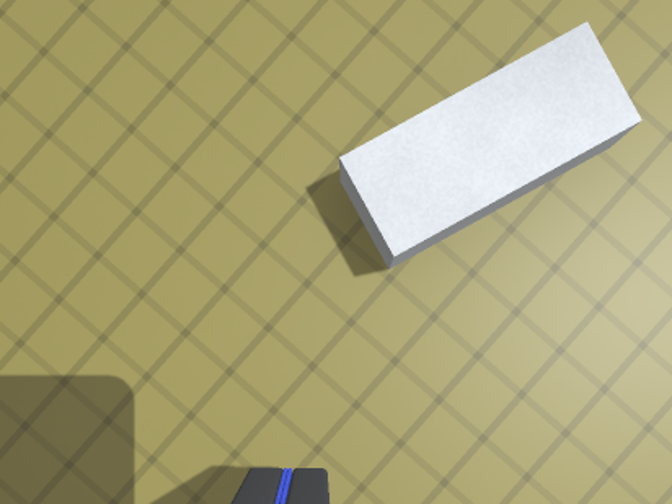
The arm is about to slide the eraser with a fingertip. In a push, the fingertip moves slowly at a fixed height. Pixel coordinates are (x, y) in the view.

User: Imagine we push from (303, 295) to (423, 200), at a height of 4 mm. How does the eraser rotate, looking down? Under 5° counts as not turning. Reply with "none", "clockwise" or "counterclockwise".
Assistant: none
